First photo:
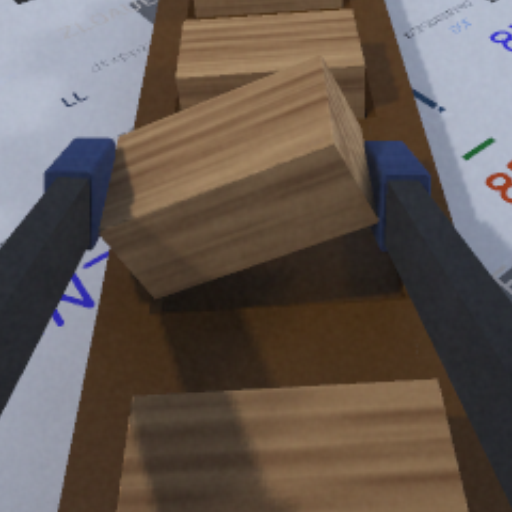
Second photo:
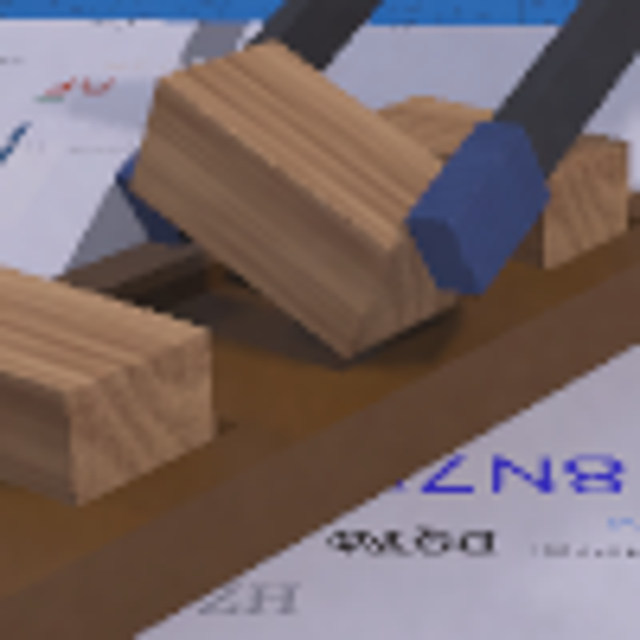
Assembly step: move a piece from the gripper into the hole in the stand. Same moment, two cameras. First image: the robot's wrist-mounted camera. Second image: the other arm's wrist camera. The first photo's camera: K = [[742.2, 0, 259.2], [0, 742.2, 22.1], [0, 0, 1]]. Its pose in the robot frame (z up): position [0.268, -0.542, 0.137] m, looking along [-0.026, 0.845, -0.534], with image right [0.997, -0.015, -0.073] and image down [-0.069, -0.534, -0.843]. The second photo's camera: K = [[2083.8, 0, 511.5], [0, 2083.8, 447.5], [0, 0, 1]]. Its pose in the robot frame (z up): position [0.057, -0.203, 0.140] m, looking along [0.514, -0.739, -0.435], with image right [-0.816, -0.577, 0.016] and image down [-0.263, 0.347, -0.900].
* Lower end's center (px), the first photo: (262, 211)
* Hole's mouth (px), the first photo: (279, 242)
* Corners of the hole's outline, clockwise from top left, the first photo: (171, 201), (383, 188), (406, 290), (159, 305)
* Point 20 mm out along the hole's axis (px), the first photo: (273, 172)
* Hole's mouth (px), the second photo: (279, 302)
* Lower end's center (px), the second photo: (291, 248)
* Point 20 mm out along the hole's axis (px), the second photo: (275, 182)
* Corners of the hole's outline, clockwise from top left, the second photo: (110, 294), (226, 247), (450, 311), (340, 366)
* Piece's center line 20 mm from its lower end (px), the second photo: (325, 144)
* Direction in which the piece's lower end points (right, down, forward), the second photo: [-0.32, 0.73, 0.60]
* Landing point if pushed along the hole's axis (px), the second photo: (293, 306)
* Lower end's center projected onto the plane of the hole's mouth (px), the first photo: (266, 243)
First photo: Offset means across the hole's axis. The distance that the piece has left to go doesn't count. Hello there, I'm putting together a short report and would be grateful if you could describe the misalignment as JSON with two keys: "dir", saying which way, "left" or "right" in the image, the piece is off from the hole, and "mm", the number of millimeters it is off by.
{"dir": "left", "mm": 2.9}
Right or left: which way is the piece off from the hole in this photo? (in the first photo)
It's off to the left.
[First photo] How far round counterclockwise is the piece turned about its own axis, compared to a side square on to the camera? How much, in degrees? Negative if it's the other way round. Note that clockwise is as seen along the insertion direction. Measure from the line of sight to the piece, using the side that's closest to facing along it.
-24
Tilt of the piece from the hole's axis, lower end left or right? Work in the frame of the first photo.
Right
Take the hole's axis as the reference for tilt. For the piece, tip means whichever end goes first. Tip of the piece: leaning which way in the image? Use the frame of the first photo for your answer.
Right
